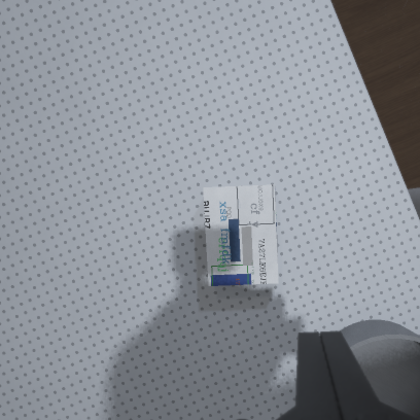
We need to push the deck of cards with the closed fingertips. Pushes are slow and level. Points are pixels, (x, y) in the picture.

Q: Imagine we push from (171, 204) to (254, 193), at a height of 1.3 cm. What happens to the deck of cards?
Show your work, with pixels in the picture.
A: In the picture, it goes mostly right.
The center of mass is at (242, 235).
The push's line passes above the center of mass.
Pushing right, above the center of mass, turns it clockwise.
Answer: It slides, and turns clockwise by about 45° (seen from above).
